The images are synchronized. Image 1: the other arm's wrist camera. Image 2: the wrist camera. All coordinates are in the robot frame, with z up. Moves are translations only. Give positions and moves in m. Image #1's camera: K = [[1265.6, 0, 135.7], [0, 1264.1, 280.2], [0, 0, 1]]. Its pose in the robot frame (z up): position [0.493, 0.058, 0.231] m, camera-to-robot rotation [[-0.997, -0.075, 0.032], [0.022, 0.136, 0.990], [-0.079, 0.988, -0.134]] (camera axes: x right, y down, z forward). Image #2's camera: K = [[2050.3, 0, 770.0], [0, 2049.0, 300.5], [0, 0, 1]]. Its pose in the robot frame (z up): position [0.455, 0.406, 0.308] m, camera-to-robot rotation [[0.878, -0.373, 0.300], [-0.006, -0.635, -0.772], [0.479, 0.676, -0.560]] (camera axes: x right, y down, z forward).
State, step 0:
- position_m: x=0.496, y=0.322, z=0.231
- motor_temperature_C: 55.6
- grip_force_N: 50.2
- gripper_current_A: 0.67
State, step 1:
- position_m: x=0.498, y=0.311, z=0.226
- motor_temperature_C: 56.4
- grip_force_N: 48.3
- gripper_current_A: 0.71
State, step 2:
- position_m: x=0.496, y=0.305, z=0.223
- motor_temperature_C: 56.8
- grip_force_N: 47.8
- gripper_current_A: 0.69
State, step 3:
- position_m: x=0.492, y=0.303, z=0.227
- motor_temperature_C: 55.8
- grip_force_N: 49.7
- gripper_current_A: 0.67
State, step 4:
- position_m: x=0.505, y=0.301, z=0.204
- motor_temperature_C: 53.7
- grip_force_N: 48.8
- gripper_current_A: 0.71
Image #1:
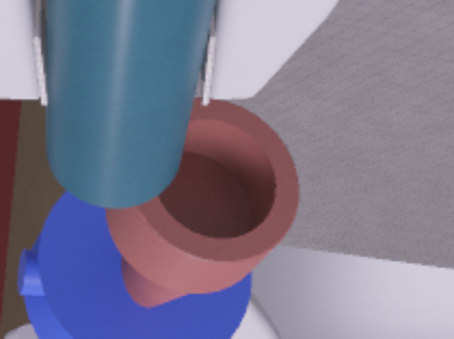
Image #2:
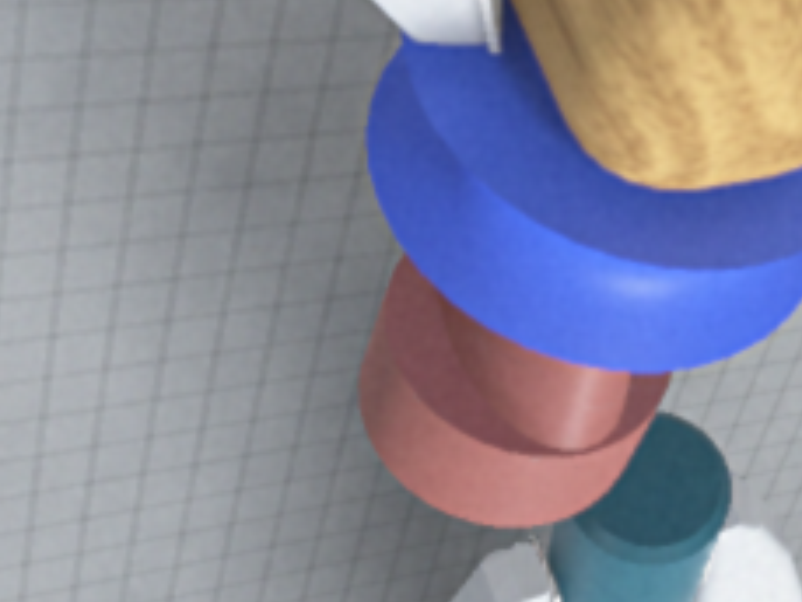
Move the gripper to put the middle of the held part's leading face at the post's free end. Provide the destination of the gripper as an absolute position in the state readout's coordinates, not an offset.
x=0.519, y=0.280, z=0.206
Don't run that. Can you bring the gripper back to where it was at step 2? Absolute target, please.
x=0.496, y=0.305, z=0.223
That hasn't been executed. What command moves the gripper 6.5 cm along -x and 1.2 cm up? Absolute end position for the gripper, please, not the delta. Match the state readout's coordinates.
x=0.440, y=0.301, z=0.216
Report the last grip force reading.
48.8 N
